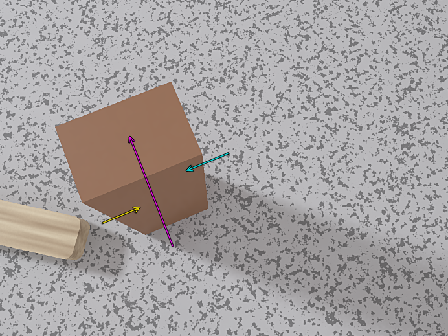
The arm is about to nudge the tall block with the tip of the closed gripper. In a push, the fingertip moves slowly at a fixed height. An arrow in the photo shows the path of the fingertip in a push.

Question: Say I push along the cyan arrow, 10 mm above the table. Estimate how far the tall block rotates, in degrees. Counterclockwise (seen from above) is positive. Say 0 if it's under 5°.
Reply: 17
